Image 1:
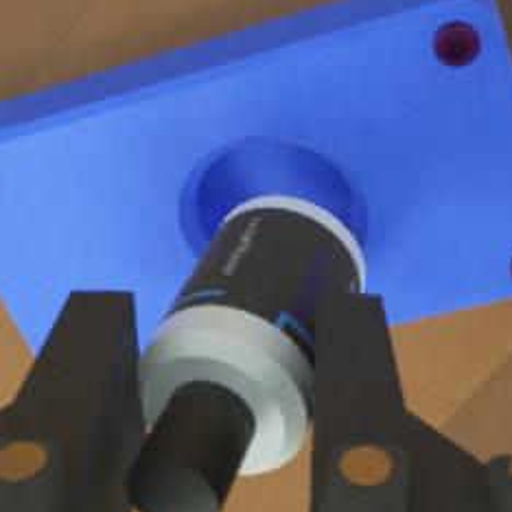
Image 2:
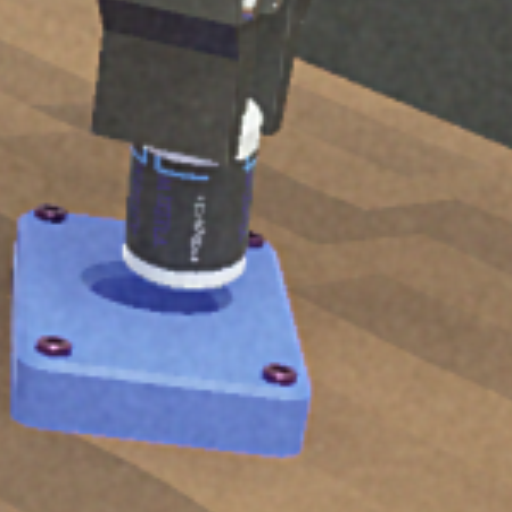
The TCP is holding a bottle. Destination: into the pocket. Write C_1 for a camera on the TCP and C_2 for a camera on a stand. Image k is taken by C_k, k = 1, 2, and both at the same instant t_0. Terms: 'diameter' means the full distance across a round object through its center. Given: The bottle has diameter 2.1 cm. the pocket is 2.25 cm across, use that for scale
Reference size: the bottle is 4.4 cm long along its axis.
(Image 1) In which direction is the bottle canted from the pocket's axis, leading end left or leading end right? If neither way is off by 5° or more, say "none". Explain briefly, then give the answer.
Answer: Leading end at x=294, y=253
30 mm back along its center line: x=217, y=406
If it were straight, that would be at x=270, y=413
The difference has a component of 53.3 px left
At about 8.84 px/mm, that's 53.3 / 8.84 = 6.0 mm
Its back end leans asin(6.0 / 30) = 12° that way, so its leading end points right
So: right
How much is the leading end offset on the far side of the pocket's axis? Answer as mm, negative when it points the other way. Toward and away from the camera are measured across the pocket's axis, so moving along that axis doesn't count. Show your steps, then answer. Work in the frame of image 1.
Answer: Image 1: leading end at x=294, y=253, pocket at x=273, y=218
Image 2: leading end at x=183, y=267, pocket at x=157, y=287
Let g be the gap along the axis, d the offset away from image 1's camera, and s the offset to the right in image 1
s ≈ 3.6 mm
In image 1 it looks 4.2 mm out along the axis: 0.58 g + 0.82 d - 0.02 s = 4.2
In image 2 it looks 4.1 mm out along the axis: 0.95 g - 0.12 d + 0.29 s = 4.1
Solving: g = 3.6 mm, d = 2.7 mm
So: 2.7
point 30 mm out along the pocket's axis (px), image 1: x=245, y=368
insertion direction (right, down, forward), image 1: [0.06, -0.45, 0.89]
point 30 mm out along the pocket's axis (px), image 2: x=182, y=118
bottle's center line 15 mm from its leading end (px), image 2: x=190, y=189
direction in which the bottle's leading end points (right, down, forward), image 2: [-0.11, 0.80, 0.58]
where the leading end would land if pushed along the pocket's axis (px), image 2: x=180, y=286
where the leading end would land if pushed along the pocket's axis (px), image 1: x=296, y=238
